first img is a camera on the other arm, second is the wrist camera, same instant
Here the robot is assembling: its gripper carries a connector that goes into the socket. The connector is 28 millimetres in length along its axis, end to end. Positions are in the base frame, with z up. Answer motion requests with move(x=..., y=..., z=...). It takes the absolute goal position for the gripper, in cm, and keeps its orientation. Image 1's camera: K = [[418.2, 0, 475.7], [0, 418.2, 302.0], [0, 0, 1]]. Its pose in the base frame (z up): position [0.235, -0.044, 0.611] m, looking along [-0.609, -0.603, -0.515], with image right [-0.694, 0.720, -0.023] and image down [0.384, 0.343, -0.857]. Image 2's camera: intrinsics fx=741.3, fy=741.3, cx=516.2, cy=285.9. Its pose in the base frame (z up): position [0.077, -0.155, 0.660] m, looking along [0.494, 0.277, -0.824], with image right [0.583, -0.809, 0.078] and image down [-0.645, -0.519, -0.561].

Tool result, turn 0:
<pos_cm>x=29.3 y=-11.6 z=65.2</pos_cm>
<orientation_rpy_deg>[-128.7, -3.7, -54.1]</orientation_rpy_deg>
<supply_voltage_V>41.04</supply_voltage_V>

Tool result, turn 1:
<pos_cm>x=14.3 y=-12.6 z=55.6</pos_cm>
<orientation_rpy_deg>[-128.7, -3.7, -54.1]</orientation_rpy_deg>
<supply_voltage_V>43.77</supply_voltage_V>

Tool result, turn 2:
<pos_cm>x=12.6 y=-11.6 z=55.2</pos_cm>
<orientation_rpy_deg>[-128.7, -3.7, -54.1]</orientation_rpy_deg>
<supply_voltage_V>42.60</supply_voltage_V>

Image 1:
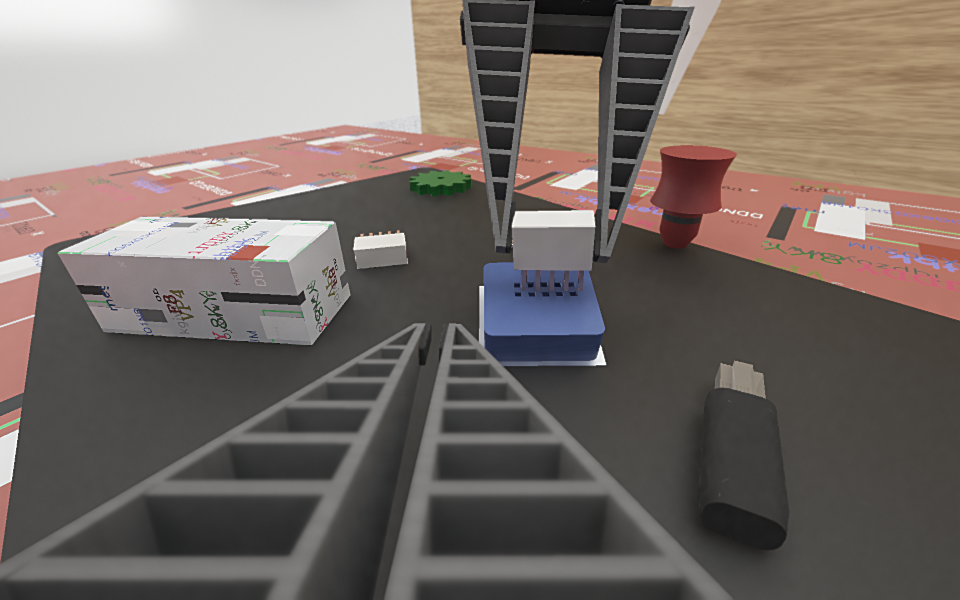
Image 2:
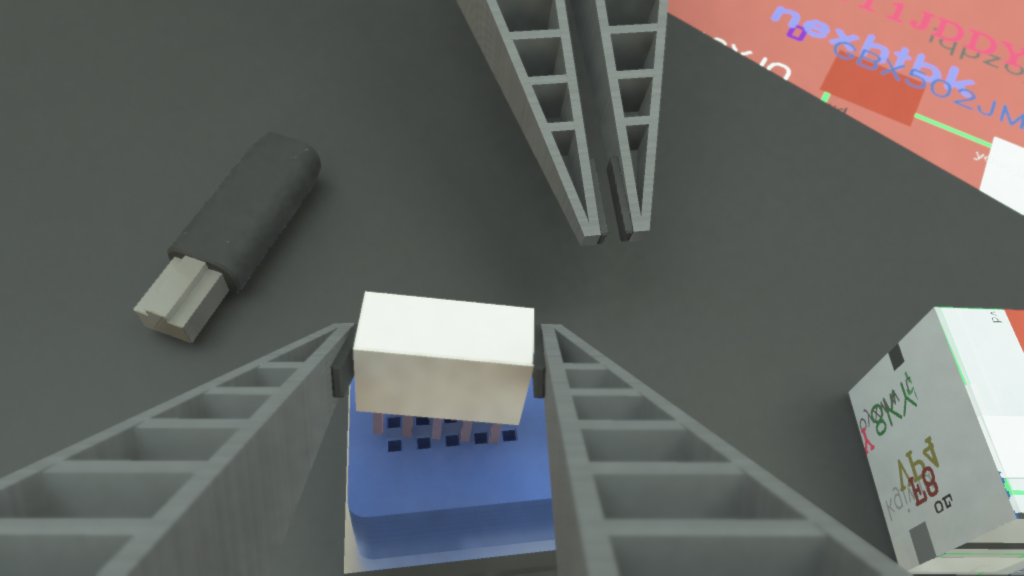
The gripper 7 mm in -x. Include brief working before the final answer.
Now at x=12.6 y=-11.6 z=55.2
Move by x=-0.7 y=0.0 z=0.0
x: 12.6 - 0.7 = 11.9
y: -11.6 + 0.0 = -11.6
z: 55.2 + 0.0 = 55.2
Answer: move(x=11.9, y=-11.6, z=55.2)
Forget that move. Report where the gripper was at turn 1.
x=14.3 y=-12.6 z=55.6
